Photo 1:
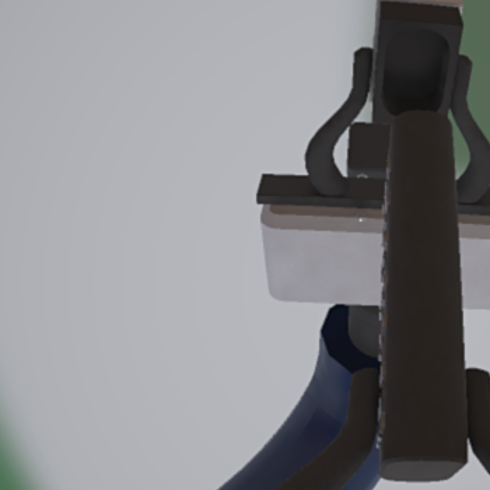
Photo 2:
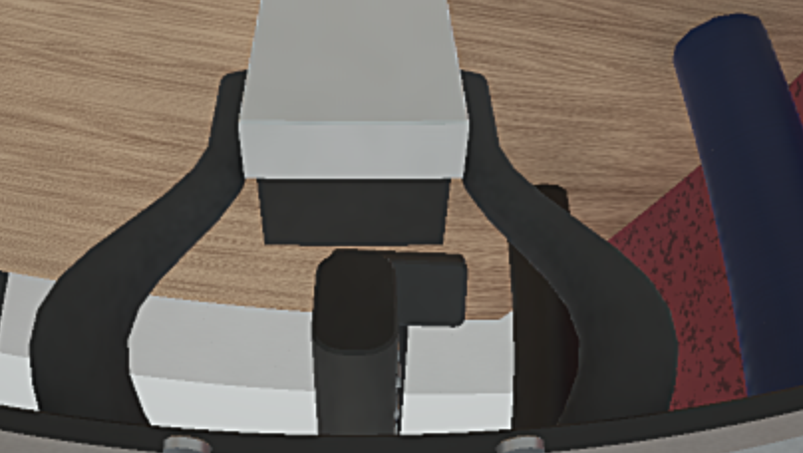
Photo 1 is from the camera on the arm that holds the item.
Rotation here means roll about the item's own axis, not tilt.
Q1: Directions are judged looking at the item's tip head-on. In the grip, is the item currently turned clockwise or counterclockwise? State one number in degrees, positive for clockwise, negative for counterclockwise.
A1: -6.6
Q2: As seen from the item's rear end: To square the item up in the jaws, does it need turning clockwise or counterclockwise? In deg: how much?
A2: 6.6 degrees counterclockwise
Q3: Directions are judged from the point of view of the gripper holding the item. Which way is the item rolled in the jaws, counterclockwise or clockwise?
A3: clockwise
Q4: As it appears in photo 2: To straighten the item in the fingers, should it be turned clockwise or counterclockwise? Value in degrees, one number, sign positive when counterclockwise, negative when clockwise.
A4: -6.6
